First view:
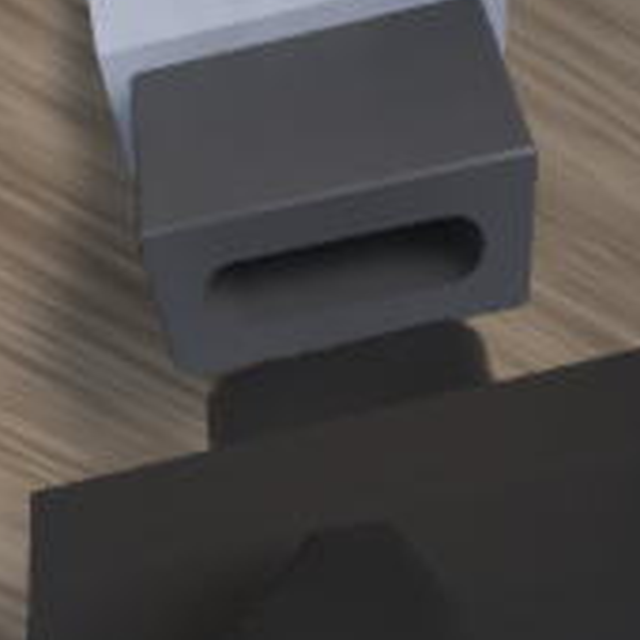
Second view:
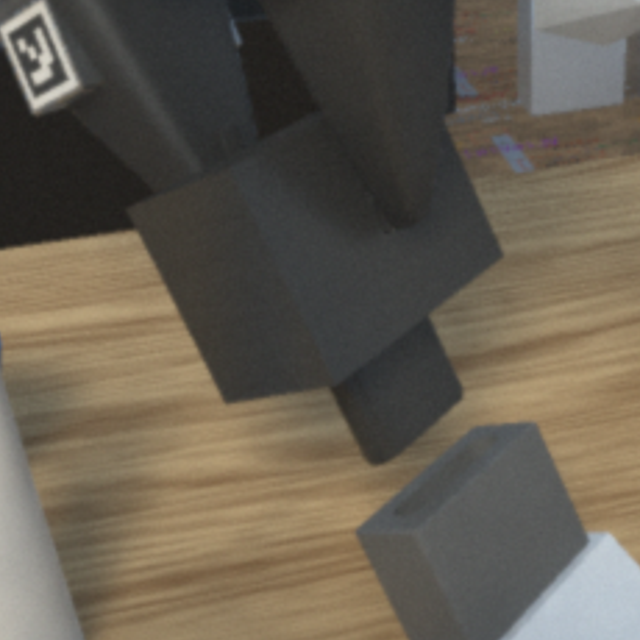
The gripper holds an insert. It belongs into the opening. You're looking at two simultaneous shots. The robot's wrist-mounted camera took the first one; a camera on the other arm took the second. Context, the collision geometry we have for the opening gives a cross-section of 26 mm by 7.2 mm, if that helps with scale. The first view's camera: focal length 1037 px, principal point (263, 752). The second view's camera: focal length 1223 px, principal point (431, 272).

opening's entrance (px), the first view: (342, 274)
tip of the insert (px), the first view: (341, 373)
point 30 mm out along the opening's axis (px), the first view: (390, 523)
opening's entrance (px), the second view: (447, 474)
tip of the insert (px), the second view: (417, 428)
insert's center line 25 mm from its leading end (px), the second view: (357, 301)
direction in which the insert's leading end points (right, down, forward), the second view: [0.41, 0.89, 0.20]
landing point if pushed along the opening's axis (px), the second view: (437, 469)
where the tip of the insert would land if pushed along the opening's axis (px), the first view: (330, 312)

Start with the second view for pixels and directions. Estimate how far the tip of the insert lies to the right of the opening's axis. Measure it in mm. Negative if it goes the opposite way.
-1.2

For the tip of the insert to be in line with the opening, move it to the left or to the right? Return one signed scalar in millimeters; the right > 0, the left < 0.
1.2

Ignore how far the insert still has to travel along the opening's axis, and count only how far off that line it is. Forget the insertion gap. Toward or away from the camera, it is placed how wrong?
Too far away from the camera

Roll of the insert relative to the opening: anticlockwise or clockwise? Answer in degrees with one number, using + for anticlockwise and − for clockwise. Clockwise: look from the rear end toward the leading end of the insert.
3

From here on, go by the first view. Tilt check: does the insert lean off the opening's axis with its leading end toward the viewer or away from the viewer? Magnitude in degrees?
0 degrees
